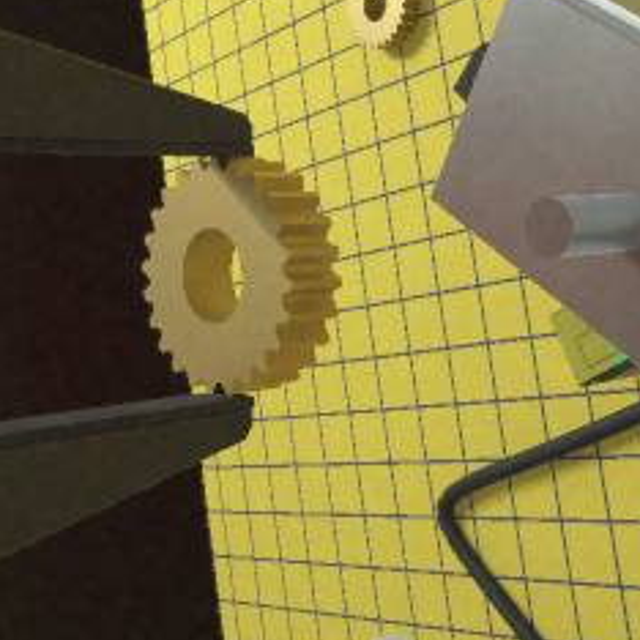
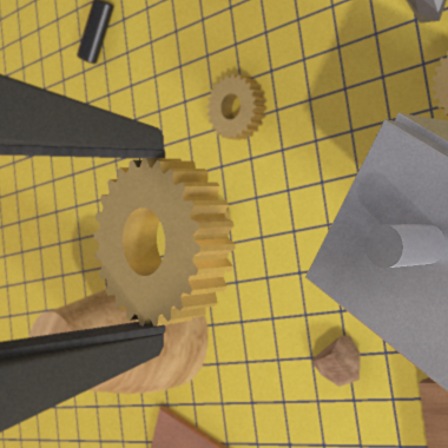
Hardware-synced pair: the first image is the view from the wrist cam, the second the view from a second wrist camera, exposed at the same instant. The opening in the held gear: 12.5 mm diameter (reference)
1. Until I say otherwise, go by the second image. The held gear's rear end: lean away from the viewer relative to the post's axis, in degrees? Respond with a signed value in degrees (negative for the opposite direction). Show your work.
If it were straight, the held gear would be seen about 44° from end-on
It's seen about 49° from end-on
Its rear end leans 49 - 44 = 5° away from the viewer, so its leading end points toward the viewer
Answer: 5
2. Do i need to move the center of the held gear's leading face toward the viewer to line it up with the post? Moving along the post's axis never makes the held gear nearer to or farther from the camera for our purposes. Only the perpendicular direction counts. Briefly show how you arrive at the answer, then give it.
The second image: leading end at (177, 239), post at (383, 246)
The first image: leading end at (261, 272), post at (548, 227)
Let g be the gap along the axis, d the offset away from the second image's camera, and s the offset downward in the second image
s ≈ -3.4 mm
In the second image it looks 38.1 mm out along the axis: 0.51 g + 0.86 d + 0.01 s = 38.1
In the first image it looks 38.2 mm out along the axis: 0.65 g - 0.76 d + 0.01 s = 38.2
Solving: g = 65.4 mm, d = 5.6 mm
Answer: Yes
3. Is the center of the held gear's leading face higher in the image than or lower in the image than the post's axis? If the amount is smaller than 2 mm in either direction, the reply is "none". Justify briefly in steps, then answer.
Leading end at (177, 239), post at (383, 246)
Gap along the axis ≈ 65.6 mm
Pushed straight on, it lands at (362, 233)
Its miss has a component of 13.9 px toward the top of the picture
Scale that way ≈ 4.1 px/mm
Offset = 13.9 / 4.1 = 3.4 mm
Answer: Higher
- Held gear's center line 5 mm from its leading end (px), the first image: (232, 274)
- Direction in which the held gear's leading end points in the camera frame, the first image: [0.73, 0.00, 0.68]
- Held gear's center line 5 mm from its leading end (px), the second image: (157, 240)
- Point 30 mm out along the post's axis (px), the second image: (311, 250)
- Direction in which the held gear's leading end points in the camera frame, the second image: [0.73, 0.00, 0.68]
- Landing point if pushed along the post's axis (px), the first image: (575, 245)
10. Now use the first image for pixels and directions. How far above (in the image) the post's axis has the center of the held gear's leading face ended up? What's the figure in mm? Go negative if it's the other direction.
-3.4
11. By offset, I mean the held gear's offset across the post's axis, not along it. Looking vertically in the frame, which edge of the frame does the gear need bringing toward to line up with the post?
The top edge
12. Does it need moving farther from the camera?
Yes.
